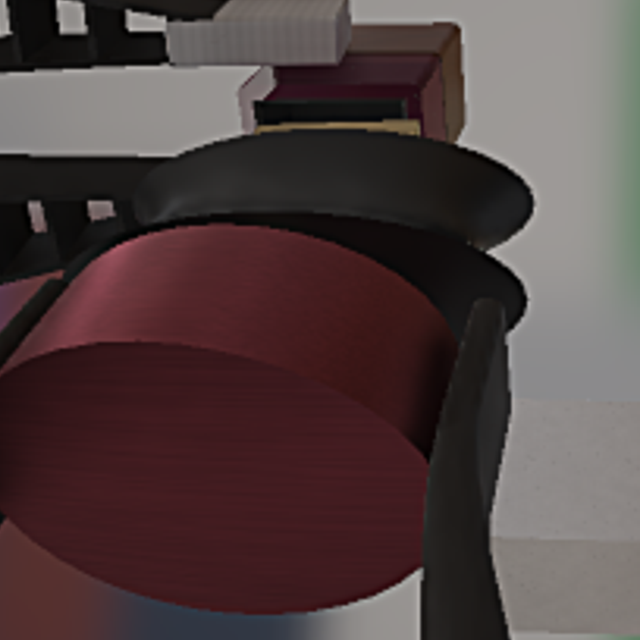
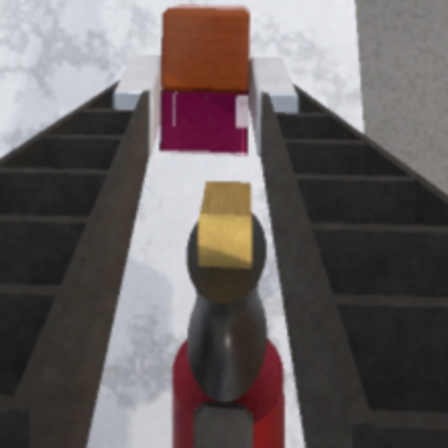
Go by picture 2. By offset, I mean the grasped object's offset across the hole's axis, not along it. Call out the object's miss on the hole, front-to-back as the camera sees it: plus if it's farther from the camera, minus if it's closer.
+7.9 mm

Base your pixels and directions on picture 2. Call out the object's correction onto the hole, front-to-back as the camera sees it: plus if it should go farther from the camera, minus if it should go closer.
-7.9 mm

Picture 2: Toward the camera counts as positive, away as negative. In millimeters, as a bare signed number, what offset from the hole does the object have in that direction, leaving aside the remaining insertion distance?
-7.9

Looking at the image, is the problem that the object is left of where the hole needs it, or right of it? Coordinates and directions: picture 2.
It's right of it.

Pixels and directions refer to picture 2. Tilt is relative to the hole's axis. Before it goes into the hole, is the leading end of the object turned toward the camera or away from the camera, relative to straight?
toward

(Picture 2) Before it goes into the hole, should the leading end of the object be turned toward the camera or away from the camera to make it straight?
away
